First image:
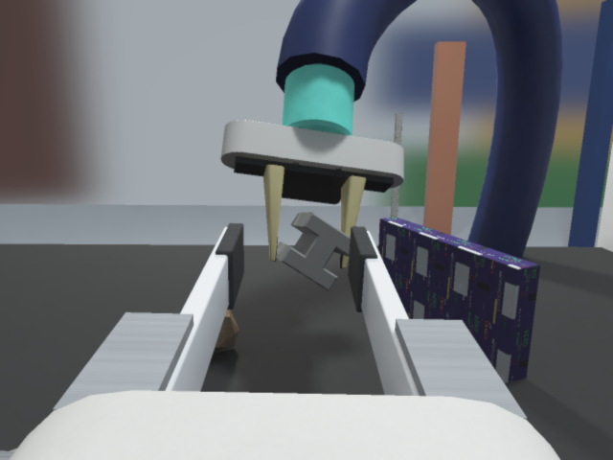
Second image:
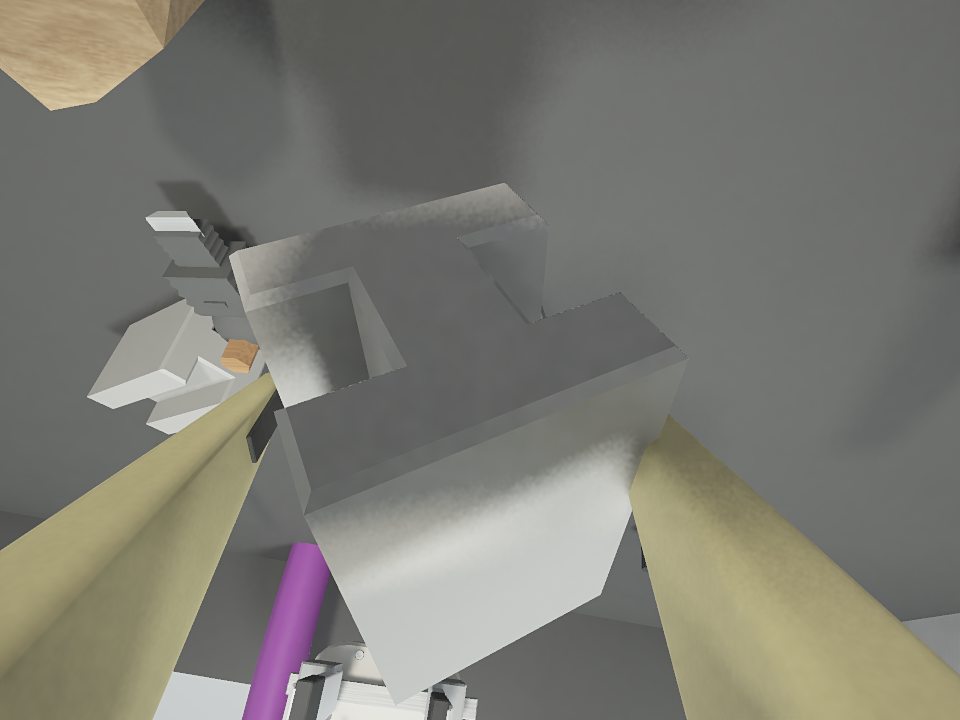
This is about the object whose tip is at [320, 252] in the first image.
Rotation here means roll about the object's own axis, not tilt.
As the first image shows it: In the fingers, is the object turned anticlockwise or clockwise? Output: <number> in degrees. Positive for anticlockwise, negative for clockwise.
-26
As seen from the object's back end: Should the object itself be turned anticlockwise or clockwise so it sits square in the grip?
clockwise
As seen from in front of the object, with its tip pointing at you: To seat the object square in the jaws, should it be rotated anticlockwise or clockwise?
anticlockwise
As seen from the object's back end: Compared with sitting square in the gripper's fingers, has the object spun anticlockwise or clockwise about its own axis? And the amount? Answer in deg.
anticlockwise, 26 degrees
